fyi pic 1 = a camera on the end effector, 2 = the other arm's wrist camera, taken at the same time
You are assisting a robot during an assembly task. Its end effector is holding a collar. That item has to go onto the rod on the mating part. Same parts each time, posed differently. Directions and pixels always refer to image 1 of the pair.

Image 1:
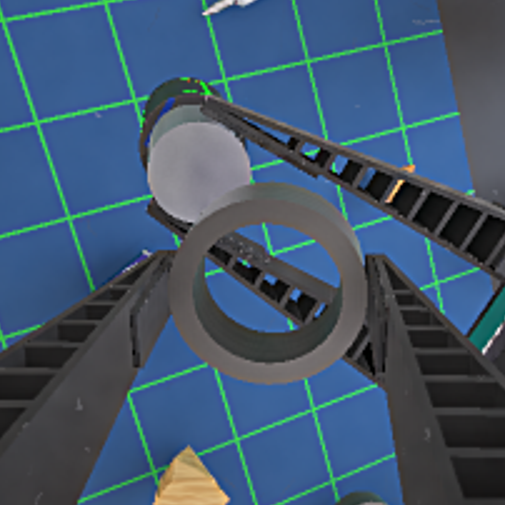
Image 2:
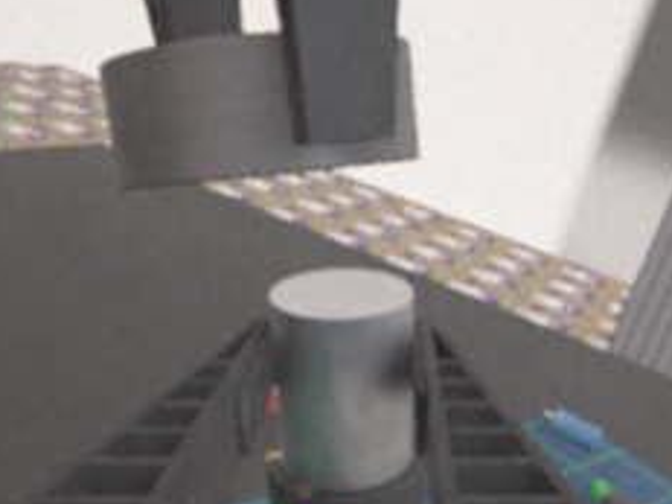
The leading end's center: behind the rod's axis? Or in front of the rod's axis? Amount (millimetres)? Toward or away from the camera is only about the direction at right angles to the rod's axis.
21.0 mm behind

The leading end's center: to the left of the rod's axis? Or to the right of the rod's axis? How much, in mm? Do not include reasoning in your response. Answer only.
8.7 mm right

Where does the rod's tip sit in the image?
(199,174)

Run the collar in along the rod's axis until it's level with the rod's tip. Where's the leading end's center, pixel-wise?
(258,237)

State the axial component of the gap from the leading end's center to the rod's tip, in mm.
25.5

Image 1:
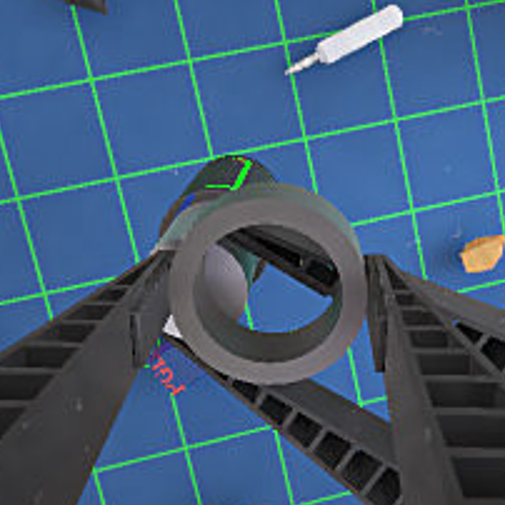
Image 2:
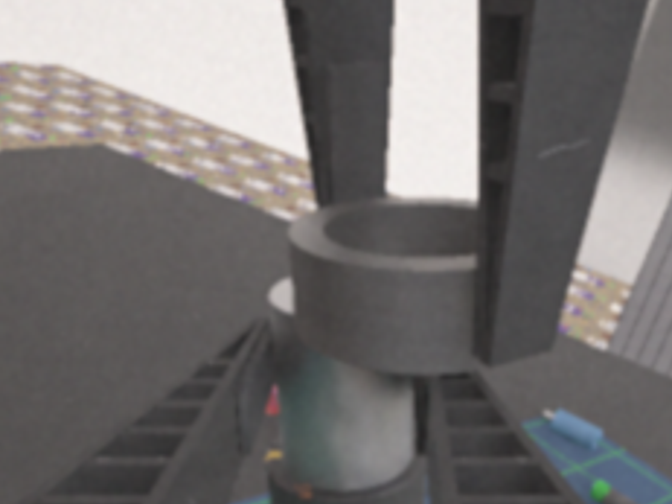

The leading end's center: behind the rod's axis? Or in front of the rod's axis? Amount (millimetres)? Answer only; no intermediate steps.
11.1 mm in front

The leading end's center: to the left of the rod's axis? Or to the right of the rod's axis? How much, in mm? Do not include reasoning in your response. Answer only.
16.1 mm right

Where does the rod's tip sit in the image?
(192,290)

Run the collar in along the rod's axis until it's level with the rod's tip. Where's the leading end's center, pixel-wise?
(272,270)

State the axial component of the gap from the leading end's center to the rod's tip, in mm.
0.2

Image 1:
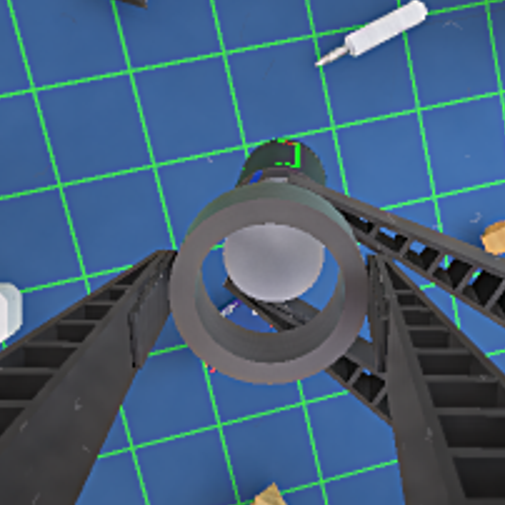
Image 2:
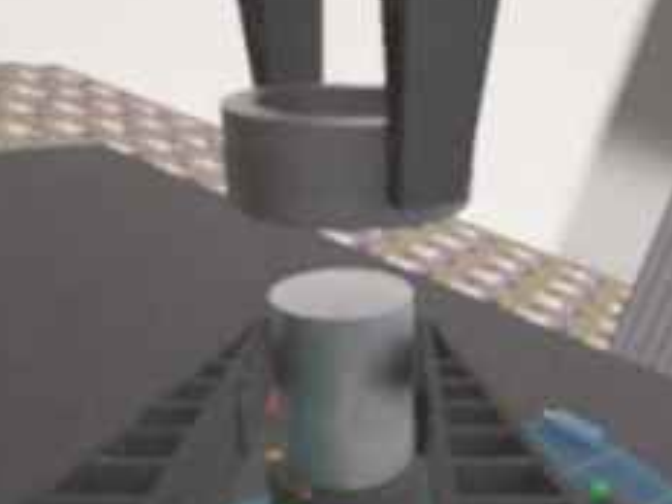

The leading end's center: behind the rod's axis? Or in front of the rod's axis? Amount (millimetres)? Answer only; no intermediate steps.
2.2 mm in front

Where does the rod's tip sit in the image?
(273,255)

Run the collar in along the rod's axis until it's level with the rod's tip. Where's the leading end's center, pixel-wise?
(273,247)

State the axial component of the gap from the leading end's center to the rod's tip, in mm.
17.6

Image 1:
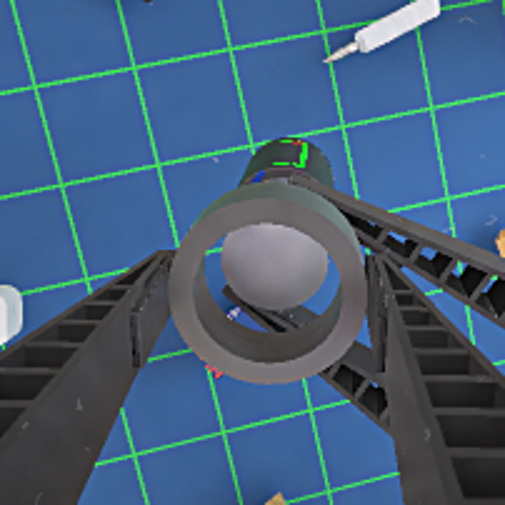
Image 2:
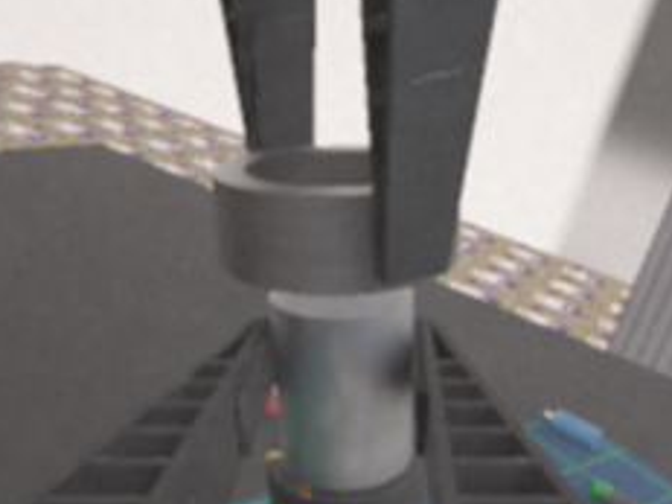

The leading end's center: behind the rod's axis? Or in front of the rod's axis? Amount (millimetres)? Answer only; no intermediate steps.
0.0 mm

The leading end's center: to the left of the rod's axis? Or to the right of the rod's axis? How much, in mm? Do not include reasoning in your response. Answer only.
0.0 mm

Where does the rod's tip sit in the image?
(274,260)

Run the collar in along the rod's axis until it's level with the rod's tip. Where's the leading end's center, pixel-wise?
(274,260)

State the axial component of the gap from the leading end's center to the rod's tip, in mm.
7.0

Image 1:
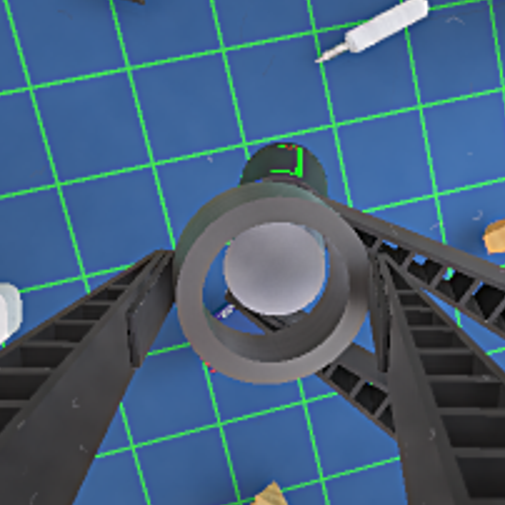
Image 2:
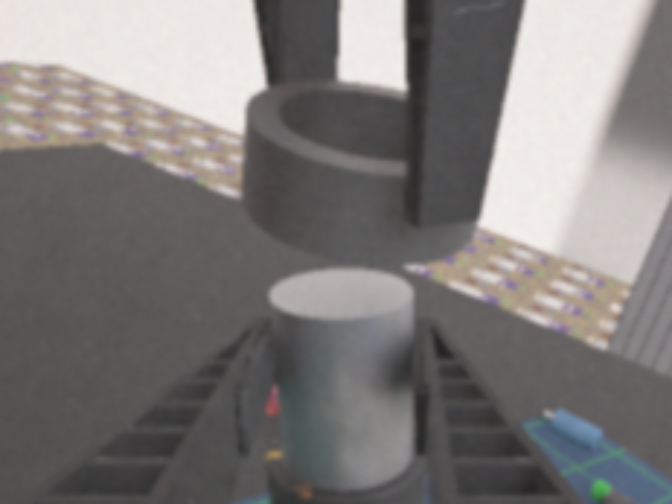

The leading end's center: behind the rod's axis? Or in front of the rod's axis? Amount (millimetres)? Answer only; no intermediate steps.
4.9 mm in front

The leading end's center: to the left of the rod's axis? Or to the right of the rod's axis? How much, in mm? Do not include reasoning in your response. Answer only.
2.5 mm left

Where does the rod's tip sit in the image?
(274,269)

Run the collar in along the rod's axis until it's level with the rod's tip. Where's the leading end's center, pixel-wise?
(267,250)

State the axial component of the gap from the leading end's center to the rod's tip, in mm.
14.4

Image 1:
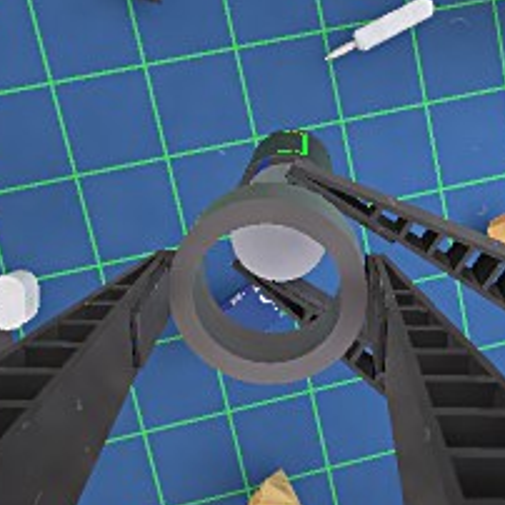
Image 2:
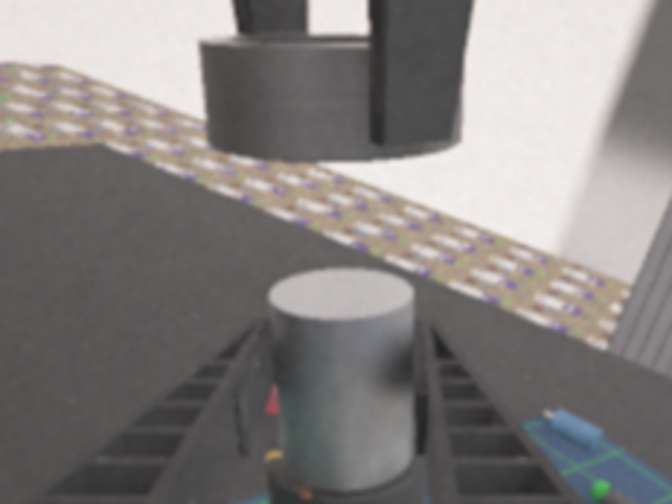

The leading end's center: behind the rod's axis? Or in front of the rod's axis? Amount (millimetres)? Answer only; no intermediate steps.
0.1 mm behind

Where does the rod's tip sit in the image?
(279,236)

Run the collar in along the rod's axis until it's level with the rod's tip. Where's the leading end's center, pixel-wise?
(279,236)

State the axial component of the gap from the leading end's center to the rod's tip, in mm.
27.0
